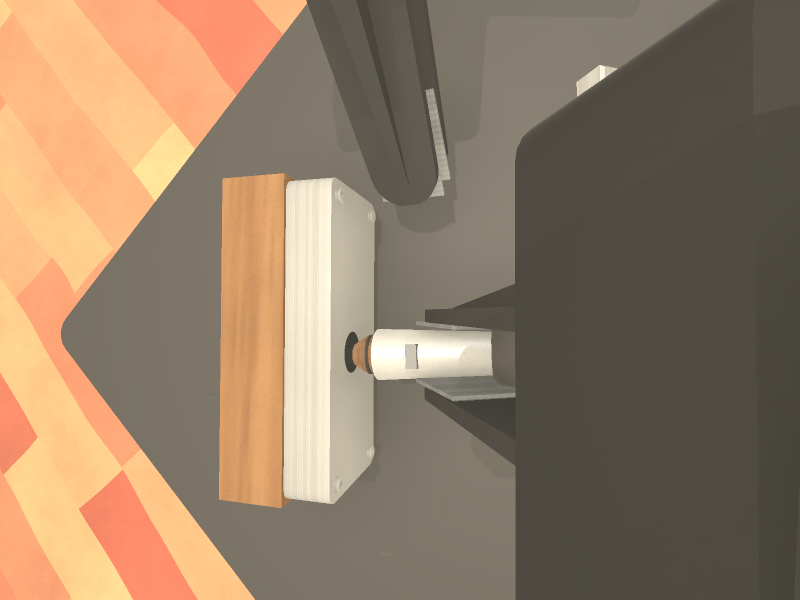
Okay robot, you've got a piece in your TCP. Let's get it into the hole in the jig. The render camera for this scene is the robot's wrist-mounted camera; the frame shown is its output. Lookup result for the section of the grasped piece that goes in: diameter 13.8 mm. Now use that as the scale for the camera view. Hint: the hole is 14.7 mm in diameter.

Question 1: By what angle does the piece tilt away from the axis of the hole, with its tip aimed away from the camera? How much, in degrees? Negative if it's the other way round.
2
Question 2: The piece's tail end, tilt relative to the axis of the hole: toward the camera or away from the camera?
toward
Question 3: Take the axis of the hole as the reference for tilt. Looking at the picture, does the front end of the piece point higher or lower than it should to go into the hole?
lower
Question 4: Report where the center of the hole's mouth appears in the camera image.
[352, 352]
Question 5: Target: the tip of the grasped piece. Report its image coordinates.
[356, 354]
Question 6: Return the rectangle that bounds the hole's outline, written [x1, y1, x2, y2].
[344, 331, 359, 372]
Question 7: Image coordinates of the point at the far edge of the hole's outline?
[359, 352]
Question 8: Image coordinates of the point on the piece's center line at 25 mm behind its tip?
[424, 353]
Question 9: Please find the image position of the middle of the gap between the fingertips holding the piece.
[447, 350]
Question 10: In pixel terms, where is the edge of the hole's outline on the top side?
[353, 331]
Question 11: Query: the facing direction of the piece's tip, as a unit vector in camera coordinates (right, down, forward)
[-0.96, 0.04, 0.28]
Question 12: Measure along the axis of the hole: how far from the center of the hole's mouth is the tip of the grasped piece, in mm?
1.3 mm
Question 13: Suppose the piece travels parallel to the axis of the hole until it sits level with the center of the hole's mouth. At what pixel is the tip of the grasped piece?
[353, 354]
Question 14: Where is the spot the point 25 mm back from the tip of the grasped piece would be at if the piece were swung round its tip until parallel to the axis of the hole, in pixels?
[424, 356]
